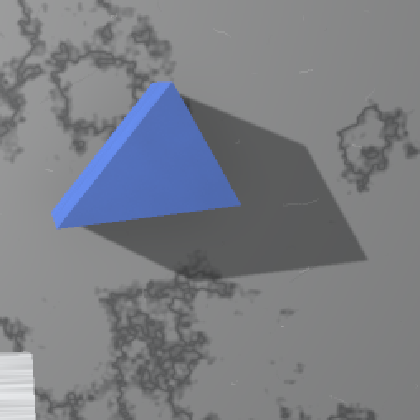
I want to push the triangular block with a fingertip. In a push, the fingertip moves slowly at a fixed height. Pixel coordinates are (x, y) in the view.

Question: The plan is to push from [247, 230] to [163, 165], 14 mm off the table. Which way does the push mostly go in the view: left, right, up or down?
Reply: left

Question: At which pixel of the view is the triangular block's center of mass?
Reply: [147, 166]

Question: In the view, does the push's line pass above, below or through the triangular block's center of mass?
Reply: Above it

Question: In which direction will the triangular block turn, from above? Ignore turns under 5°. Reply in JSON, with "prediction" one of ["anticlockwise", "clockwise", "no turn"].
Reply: {"prediction": "anticlockwise"}
